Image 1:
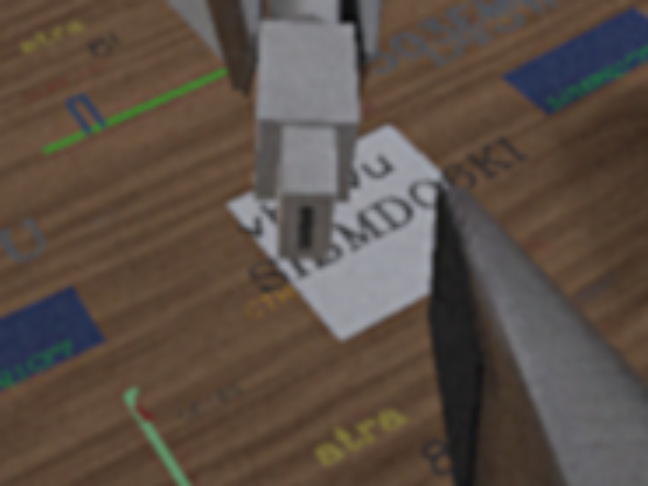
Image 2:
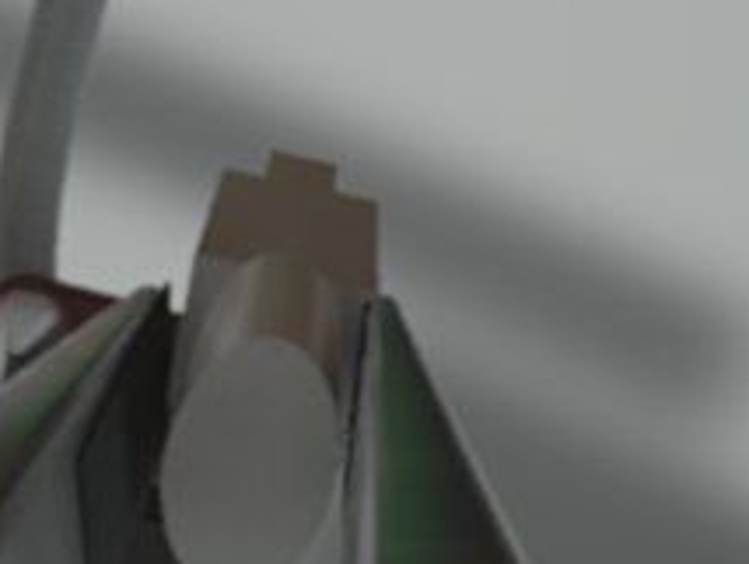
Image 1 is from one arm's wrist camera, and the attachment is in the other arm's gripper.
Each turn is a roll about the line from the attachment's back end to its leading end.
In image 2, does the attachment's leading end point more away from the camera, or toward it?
away
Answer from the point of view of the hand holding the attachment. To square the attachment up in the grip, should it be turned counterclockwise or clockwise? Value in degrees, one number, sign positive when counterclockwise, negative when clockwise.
12
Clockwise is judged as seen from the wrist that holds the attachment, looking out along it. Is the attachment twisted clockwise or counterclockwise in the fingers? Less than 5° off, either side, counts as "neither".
clockwise
